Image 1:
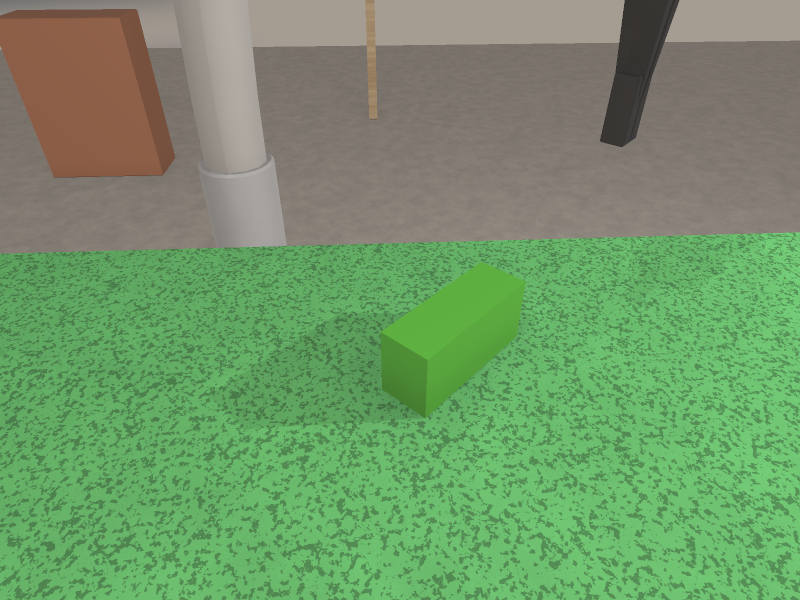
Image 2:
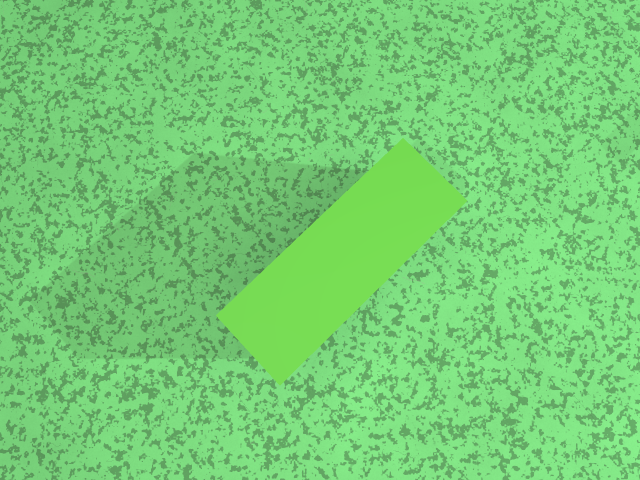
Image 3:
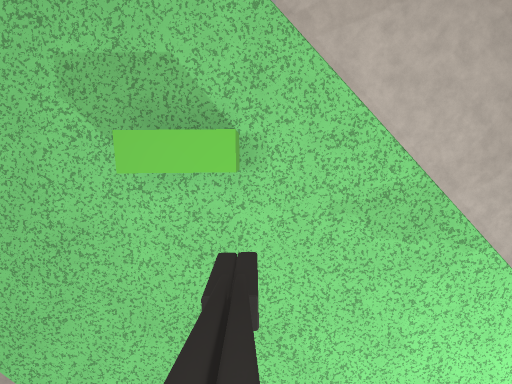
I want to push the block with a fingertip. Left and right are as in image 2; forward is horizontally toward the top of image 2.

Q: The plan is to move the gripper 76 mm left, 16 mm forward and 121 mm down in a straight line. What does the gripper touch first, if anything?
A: The block
